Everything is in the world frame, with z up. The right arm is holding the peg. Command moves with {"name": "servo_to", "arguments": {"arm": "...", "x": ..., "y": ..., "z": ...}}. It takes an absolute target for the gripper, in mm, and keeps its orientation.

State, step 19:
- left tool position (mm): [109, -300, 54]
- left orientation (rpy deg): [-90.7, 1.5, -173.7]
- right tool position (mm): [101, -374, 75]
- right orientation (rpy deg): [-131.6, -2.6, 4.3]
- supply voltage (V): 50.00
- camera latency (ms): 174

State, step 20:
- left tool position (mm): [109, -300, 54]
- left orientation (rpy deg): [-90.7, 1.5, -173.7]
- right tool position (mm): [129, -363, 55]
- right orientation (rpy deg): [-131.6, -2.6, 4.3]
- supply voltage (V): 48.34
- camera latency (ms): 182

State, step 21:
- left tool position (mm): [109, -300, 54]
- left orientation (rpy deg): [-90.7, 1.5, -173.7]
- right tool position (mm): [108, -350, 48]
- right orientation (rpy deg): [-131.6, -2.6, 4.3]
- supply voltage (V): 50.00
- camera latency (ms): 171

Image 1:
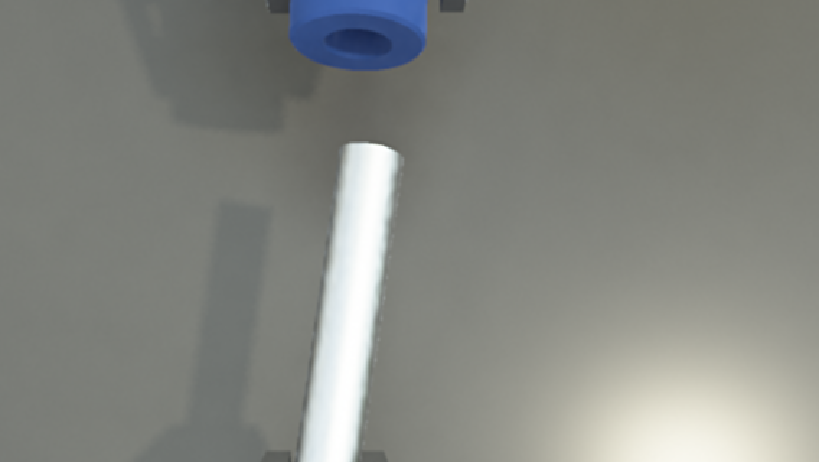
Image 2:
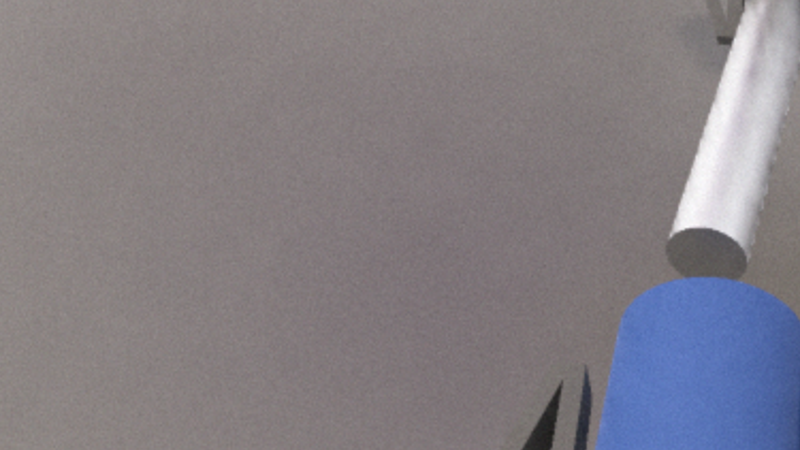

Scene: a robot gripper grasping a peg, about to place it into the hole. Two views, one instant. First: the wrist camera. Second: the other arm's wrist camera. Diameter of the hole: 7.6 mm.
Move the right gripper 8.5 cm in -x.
{"name": "servo_to", "arguments": {"arm": "right", "x": 23, "y": -350, "z": 48}}
